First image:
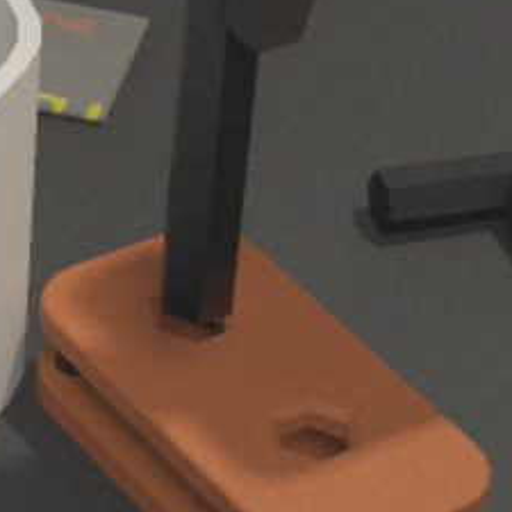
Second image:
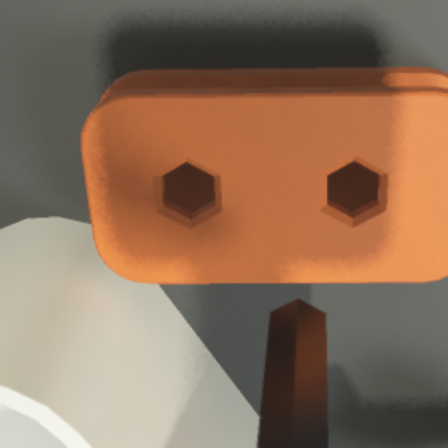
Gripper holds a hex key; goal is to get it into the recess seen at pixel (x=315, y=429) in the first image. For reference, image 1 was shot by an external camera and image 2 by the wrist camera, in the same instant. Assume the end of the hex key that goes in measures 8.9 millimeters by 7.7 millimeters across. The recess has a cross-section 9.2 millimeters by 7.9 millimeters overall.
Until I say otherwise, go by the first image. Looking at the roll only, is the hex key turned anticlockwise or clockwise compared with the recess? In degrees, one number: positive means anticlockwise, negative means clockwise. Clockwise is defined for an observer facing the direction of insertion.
-0.7
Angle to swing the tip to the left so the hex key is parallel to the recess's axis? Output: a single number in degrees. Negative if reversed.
0.0
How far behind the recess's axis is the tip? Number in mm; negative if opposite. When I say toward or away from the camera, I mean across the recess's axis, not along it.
-1.6
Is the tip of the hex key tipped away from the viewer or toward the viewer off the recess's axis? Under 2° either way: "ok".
ok
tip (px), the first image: (195, 305)
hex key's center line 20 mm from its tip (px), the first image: (209, 156)
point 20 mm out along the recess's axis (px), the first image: (332, 291)
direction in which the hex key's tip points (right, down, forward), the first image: [-0.09, 0.81, 0.58]
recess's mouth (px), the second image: (353, 192)
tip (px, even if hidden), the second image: (298, 324)
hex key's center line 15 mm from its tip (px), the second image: (295, 385)
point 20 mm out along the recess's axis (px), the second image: (361, 251)
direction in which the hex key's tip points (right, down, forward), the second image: [0.03, -0.49, 0.87]
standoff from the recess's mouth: 17.2 mm
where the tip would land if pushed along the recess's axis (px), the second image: (298, 268)
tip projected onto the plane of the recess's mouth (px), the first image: (184, 423)
